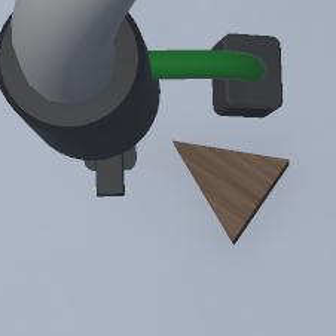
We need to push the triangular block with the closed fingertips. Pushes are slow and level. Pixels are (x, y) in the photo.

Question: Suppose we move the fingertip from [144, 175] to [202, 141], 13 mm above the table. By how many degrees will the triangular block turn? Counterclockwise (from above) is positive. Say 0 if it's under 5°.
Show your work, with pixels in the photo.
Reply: In the photo, it goes mostly right.
The center of mass is at [231, 183].
The push's line passes above the center of mass.
Pushing right, above the center of mass, turns it clockwise.
Answer: -26
